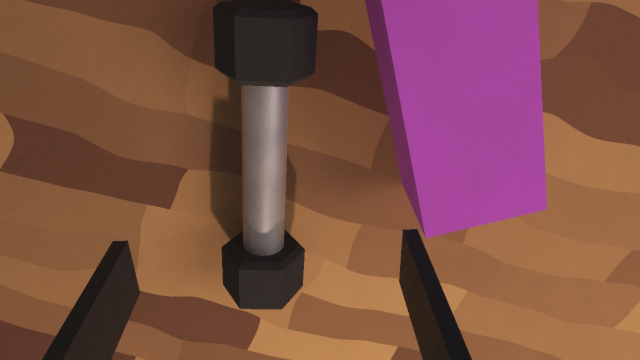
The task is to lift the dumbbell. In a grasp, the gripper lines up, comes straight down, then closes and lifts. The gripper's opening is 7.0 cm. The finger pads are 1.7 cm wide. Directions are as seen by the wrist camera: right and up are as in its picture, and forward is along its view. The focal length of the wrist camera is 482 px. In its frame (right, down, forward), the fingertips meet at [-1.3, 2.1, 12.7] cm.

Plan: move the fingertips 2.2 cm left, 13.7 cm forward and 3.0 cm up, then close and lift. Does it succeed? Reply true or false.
true

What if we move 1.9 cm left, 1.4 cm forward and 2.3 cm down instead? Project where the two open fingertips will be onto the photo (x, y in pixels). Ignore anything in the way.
[87, 336] and [328, 325]

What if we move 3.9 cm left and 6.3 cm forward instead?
[98, 238] and [276, 230]

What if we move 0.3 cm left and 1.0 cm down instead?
[123, 304] and [389, 292]

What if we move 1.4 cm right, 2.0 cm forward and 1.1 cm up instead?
[205, 217] and [435, 208]

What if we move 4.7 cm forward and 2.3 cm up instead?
[184, 180] and [379, 173]
